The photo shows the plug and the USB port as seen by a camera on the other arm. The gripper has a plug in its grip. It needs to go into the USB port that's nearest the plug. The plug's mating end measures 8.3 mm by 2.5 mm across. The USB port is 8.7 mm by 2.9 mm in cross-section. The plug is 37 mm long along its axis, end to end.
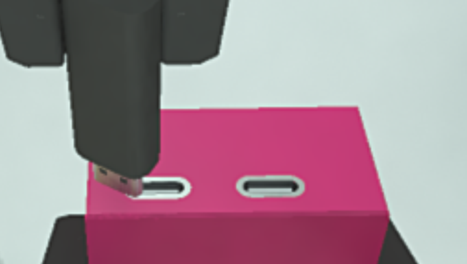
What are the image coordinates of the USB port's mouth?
[156, 187]
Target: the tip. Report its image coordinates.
[118, 184]
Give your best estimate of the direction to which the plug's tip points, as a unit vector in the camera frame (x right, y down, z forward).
[0.03, 0.64, 0.77]
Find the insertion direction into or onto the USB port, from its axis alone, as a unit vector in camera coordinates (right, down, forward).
[0.03, 0.71, 0.70]
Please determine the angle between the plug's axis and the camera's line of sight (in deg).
40 degrees
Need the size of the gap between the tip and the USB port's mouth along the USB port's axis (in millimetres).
1.3 mm
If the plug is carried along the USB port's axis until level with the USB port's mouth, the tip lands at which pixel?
[118, 190]
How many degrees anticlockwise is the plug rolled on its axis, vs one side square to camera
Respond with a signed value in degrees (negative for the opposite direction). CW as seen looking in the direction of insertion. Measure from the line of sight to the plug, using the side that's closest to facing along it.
-33
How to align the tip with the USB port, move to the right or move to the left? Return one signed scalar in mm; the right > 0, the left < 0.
5.9
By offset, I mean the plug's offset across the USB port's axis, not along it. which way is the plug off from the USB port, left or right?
left
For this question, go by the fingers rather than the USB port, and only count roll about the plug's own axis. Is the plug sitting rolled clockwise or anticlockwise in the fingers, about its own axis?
Clockwise
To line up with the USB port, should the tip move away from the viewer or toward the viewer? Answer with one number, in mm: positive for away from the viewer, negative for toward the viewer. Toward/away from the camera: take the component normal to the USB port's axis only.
0.5
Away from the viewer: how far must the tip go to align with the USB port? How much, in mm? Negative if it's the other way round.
0.5
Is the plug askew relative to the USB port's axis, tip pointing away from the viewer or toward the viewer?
Away
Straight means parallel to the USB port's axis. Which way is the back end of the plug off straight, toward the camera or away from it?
Toward the camera, by 6°.
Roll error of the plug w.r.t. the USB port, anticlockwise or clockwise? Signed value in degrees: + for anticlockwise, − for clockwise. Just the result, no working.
-31
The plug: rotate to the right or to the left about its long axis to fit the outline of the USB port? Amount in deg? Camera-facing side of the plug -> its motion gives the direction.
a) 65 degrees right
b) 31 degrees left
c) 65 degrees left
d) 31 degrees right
d
